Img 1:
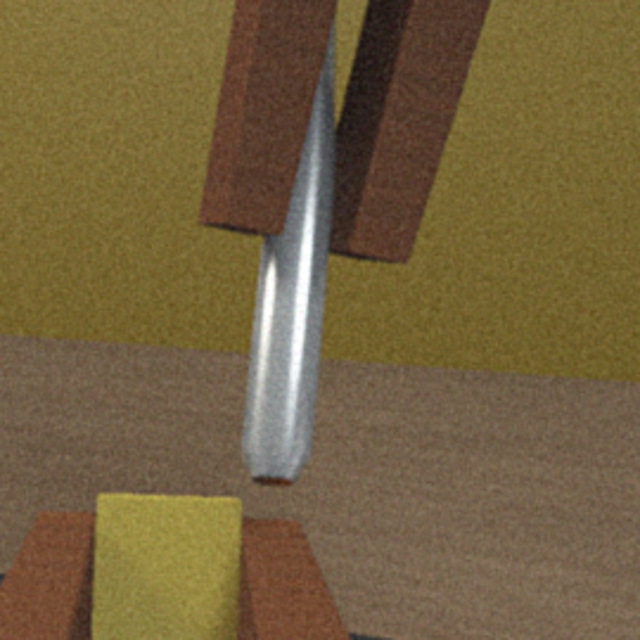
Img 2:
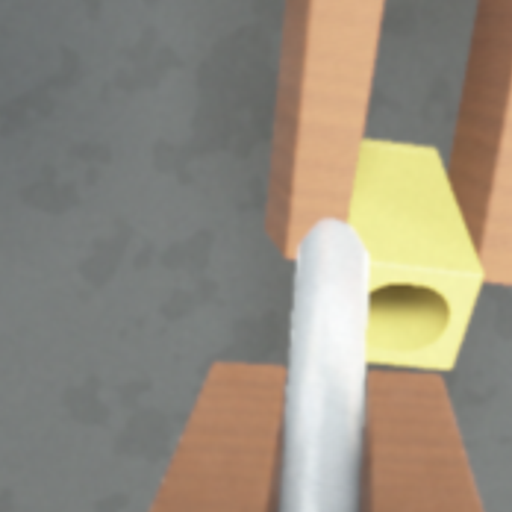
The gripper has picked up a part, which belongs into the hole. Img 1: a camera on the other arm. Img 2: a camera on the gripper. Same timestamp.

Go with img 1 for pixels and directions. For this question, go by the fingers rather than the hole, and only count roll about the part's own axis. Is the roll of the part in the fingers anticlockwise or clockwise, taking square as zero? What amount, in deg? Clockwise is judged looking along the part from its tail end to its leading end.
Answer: 23° clockwise

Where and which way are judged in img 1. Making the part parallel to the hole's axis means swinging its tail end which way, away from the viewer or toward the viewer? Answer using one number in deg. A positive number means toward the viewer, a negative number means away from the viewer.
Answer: 16

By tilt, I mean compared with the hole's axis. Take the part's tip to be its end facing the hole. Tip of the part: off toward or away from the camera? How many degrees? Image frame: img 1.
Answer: Toward, 16°
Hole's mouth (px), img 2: [401, 317]
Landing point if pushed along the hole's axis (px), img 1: [272, 498]
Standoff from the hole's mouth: 2 mm
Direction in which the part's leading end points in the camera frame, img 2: [0.05, -0.79, 0.61]
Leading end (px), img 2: [334, 231]
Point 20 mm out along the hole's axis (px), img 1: [174, 362]
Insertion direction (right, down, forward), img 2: [-0.10, -0.61, 0.79]

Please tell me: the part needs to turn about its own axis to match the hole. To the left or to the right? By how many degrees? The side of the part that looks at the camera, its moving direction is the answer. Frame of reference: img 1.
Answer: 13° right

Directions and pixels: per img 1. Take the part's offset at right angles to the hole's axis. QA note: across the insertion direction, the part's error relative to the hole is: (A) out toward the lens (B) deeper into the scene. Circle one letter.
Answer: A
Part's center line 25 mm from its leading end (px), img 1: [288, 313]
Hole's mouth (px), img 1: [169, 497]

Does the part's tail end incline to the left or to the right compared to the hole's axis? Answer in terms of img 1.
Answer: Right

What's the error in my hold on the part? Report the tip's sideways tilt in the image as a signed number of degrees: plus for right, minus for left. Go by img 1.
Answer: -4°
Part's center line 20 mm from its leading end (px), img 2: [328, 348]
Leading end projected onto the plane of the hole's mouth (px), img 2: [332, 223]
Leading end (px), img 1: [272, 481]
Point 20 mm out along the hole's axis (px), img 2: [425, 405]

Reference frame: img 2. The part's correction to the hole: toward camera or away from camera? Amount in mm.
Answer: Away from camera, 19 mm.

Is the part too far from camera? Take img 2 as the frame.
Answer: No
